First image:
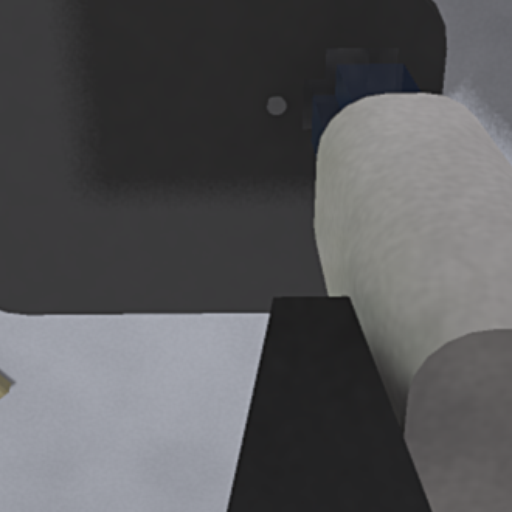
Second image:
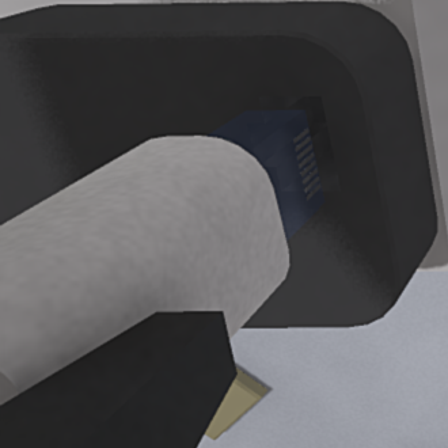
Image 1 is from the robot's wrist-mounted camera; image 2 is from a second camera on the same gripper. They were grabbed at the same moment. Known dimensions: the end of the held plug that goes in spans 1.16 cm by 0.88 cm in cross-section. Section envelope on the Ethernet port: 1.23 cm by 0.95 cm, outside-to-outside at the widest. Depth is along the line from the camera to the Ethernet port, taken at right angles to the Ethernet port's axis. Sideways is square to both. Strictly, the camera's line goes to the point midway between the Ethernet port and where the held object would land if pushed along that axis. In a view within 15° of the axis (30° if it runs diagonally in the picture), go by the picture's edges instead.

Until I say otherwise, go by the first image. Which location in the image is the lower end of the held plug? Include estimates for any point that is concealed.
x=366, y=117
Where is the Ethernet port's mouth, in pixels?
x=358, y=103
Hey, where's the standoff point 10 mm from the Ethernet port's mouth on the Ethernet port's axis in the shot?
x=376, y=144
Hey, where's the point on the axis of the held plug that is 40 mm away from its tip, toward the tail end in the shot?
x=484, y=388
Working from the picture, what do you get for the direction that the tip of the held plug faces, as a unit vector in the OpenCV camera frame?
[0.00, -0.38, 0.92]
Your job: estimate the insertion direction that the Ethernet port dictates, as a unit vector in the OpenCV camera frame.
[0.00, -0.38, 0.92]
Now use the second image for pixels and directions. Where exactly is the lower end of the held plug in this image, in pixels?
x=287, y=156
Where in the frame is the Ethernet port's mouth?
x=300, y=145
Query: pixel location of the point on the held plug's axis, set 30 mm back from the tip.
x=102, y=307
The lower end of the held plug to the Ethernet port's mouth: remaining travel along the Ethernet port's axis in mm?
4 mm
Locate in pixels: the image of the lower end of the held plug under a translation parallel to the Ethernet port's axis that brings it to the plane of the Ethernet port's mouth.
x=302, y=144
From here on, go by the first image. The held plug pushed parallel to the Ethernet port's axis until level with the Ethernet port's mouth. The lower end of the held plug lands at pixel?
x=360, y=103
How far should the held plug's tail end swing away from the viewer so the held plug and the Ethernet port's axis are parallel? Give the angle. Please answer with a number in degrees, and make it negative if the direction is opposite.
-0.1
